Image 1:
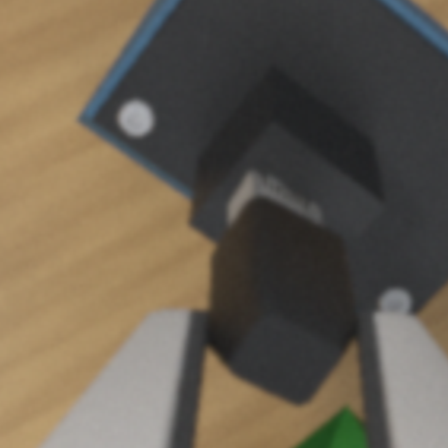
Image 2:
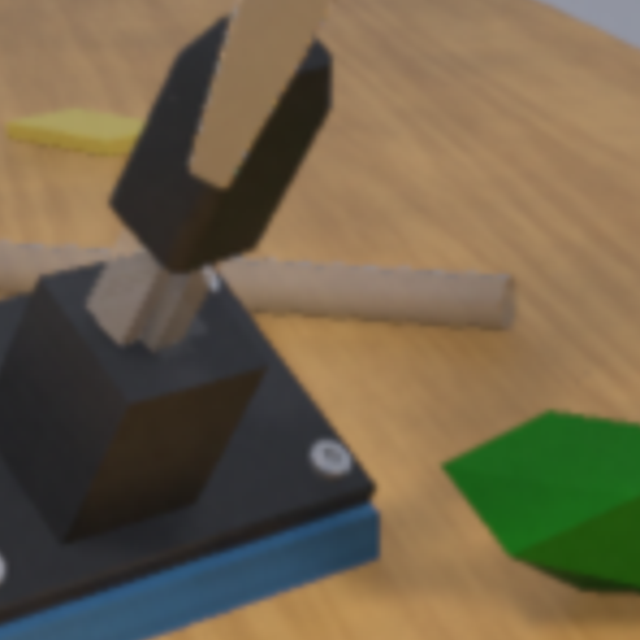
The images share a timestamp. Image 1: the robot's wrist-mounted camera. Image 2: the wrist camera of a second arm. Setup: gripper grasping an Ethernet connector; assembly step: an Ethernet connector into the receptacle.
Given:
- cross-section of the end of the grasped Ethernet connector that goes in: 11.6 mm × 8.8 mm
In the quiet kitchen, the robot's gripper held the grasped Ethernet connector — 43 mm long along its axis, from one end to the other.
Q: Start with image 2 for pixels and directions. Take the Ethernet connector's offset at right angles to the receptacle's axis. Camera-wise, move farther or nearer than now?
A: Farther

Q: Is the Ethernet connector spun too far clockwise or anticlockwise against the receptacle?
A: anticlockwise

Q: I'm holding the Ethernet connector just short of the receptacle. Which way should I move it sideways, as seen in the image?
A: Right.
